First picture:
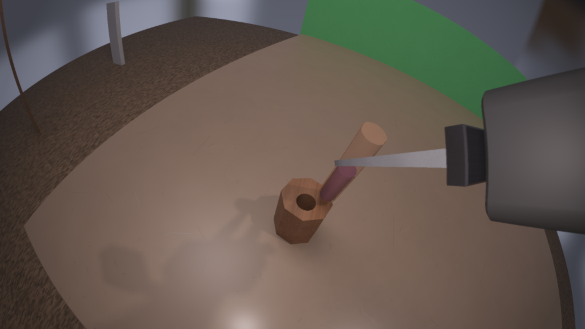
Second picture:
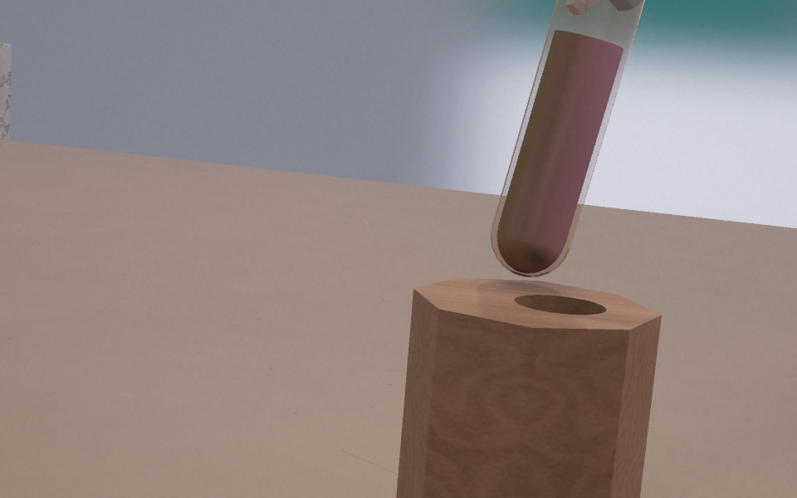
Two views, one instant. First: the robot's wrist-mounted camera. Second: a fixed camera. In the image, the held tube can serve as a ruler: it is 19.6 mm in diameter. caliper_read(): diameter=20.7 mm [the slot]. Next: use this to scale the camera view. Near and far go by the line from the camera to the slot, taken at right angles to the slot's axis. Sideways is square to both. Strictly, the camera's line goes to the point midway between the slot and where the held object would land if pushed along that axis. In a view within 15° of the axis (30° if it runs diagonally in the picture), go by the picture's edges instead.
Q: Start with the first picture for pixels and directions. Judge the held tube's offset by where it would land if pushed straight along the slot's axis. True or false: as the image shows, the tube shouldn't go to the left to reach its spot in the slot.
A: False
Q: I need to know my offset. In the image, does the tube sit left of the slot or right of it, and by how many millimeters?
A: Right of it, 15.0 mm
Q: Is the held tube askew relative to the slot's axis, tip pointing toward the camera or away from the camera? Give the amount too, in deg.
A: Away, 9.7°
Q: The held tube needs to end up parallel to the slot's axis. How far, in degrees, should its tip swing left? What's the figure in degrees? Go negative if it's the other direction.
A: -4.9
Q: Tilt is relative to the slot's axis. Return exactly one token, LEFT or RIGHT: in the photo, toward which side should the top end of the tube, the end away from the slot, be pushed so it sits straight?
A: LEFT
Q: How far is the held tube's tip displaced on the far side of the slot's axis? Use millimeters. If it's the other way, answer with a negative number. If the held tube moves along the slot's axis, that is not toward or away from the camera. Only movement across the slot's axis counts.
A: +14.0
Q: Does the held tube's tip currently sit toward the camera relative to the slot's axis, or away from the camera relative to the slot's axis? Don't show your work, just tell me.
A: Away
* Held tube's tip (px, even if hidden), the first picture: (324, 197)
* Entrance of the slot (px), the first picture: (306, 201)
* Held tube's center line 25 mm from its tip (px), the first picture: (333, 186)
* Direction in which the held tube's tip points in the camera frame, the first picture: [-0.20, 0.53, 0.83]
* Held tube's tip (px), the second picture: (519, 274)
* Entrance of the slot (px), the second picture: (560, 304)
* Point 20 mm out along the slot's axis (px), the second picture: (569, 216)
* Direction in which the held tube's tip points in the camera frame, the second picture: [-0.27, 0.95, 0.13]
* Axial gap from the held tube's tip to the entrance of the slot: 2.8 mm
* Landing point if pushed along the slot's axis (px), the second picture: (518, 285)
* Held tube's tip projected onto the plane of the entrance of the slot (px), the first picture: (324, 198)
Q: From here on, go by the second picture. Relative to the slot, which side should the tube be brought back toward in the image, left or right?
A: Right
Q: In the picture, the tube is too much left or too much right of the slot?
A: Too much left
